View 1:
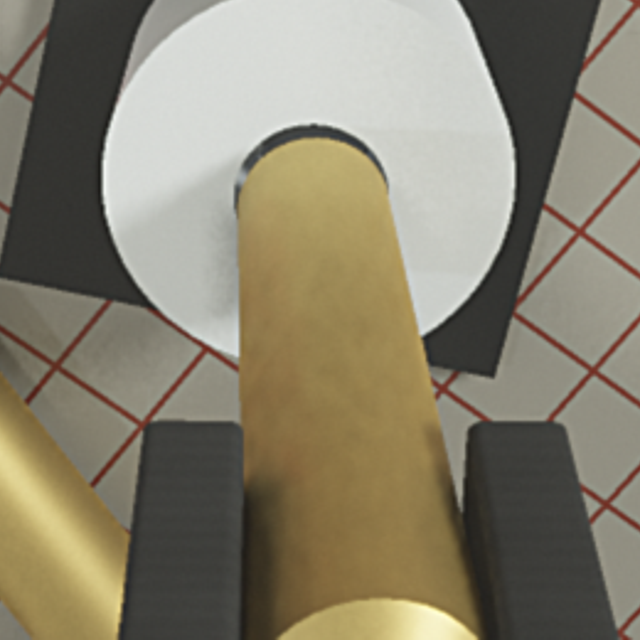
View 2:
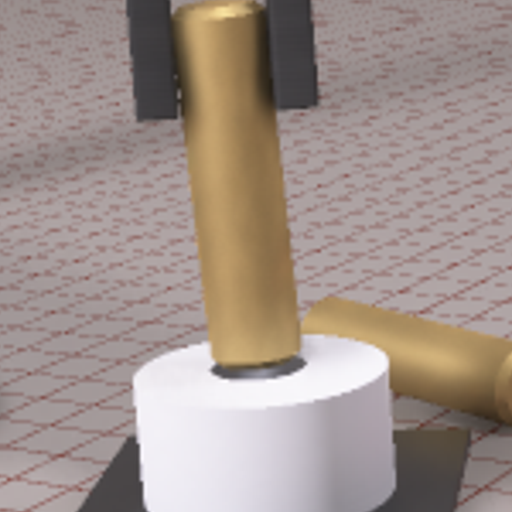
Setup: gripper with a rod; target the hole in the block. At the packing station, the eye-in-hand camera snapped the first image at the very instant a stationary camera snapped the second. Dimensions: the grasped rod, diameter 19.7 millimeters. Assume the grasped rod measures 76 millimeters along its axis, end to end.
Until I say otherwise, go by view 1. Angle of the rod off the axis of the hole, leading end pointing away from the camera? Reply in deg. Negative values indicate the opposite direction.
-1
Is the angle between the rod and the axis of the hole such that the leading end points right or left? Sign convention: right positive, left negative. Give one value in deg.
-2
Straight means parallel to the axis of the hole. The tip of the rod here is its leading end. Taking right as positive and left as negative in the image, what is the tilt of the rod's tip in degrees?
-2°
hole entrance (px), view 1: (311, 196)
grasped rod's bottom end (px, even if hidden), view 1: (312, 201)
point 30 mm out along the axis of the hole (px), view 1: (317, 333)
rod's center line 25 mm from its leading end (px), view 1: (326, 316)
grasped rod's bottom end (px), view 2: (257, 360)
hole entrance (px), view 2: (258, 366)
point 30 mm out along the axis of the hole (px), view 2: (248, 229)
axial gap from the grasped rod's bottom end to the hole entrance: 1.5 mm
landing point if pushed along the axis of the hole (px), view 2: (258, 366)
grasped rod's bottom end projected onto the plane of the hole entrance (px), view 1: (312, 195)
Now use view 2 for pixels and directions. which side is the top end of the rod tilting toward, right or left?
left
